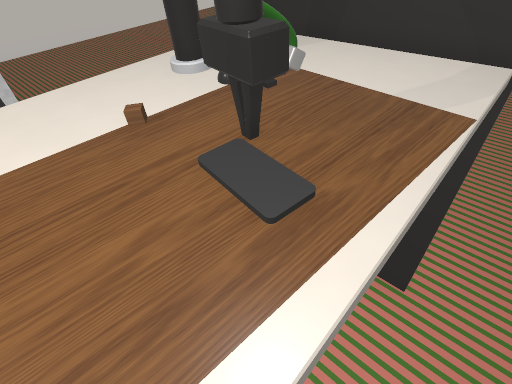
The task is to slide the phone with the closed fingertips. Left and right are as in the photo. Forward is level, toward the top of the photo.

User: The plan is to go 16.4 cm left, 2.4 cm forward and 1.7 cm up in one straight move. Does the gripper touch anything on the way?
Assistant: No
